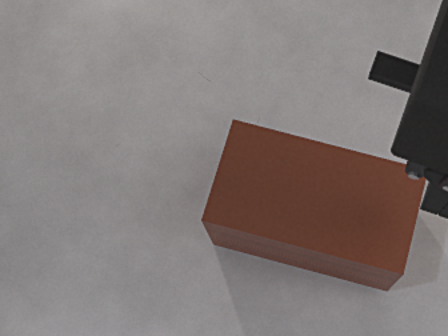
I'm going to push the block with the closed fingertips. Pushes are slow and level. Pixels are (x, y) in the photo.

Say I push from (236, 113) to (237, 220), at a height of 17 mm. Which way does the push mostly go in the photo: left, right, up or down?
down

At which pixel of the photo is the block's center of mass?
(313, 209)

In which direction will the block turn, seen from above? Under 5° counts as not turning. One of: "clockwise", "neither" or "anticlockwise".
anticlockwise
